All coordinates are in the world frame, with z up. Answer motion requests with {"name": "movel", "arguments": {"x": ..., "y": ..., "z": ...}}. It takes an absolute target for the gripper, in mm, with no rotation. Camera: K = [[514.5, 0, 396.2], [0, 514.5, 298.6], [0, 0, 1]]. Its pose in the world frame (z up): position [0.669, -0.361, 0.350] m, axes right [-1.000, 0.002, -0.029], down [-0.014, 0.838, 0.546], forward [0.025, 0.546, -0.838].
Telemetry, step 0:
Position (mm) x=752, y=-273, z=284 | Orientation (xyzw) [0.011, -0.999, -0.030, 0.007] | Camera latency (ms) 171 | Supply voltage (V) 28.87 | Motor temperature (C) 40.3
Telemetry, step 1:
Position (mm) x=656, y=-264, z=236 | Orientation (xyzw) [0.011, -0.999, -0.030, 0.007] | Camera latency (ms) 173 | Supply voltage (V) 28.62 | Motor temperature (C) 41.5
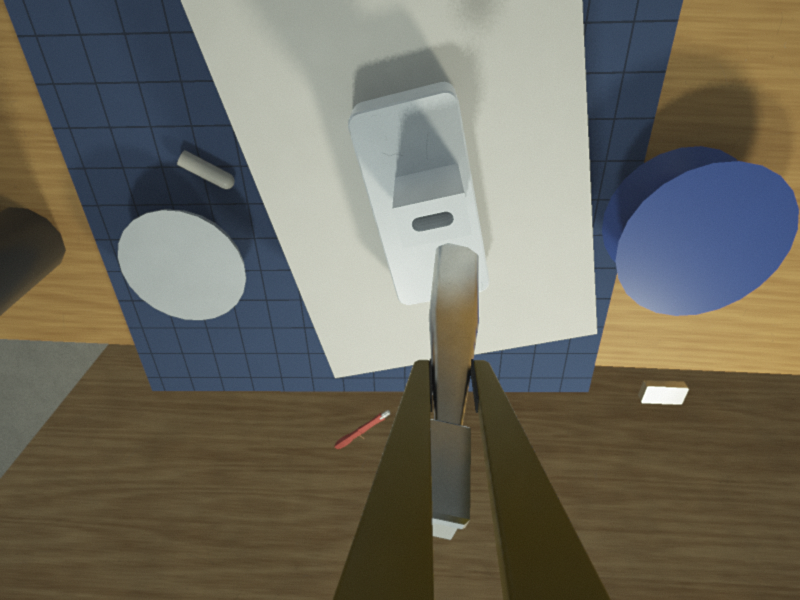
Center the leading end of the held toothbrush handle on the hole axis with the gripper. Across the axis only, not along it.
{"name": "movel", "arguments": {"x": 665, "y": -263, "z": 236}}
